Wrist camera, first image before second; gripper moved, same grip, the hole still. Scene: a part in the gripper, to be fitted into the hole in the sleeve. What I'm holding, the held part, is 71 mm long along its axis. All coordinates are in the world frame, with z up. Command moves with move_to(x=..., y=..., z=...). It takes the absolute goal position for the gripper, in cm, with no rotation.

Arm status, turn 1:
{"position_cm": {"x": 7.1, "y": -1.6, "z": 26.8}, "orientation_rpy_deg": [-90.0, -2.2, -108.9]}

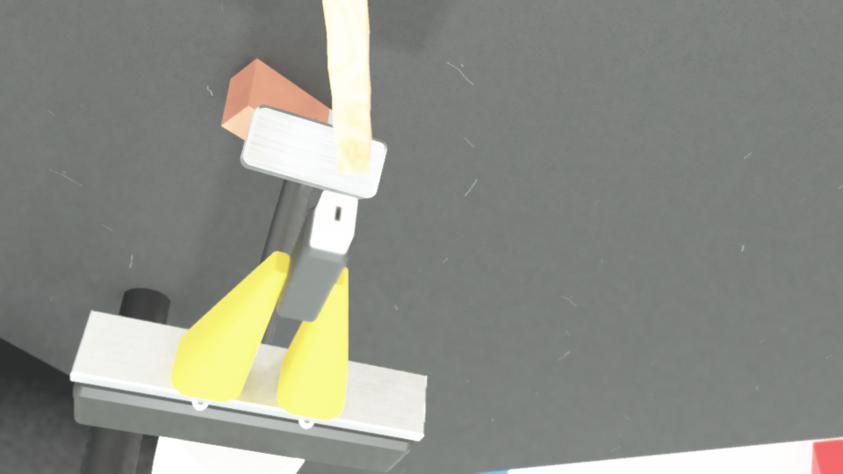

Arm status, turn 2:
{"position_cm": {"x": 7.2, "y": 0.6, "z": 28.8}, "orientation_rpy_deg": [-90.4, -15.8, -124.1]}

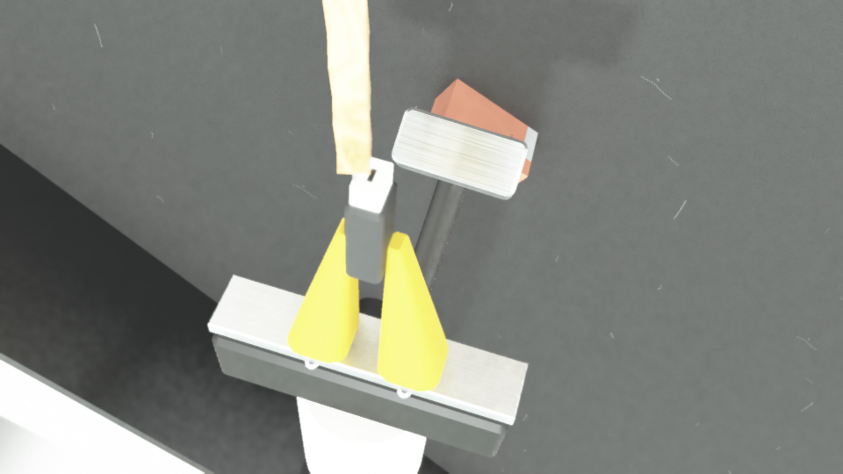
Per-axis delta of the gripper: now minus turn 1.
{"x": 0.1, "y": 2.2, "z": 2.0}
